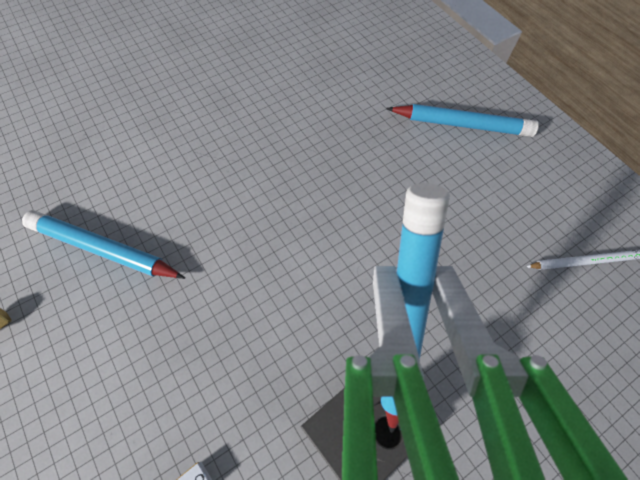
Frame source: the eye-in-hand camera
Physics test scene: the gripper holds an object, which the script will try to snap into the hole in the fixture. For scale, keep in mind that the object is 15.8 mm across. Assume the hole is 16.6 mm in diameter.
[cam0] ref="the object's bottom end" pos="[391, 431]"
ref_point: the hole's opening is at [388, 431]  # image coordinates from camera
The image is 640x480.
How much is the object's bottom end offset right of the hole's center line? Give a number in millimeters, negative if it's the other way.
1
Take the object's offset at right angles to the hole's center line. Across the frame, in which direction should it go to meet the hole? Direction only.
left
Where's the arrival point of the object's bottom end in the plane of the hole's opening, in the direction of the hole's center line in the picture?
[391, 431]
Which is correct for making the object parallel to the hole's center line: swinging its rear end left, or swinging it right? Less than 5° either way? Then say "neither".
neither
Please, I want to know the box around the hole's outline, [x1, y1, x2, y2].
[374, 415, 403, 448]
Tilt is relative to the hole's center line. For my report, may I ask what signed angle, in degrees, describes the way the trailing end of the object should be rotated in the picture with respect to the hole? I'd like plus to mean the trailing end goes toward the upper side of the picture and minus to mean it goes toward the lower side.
-31.2°
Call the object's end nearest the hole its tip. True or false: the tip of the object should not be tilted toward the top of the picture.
False
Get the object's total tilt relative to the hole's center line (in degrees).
31.2°
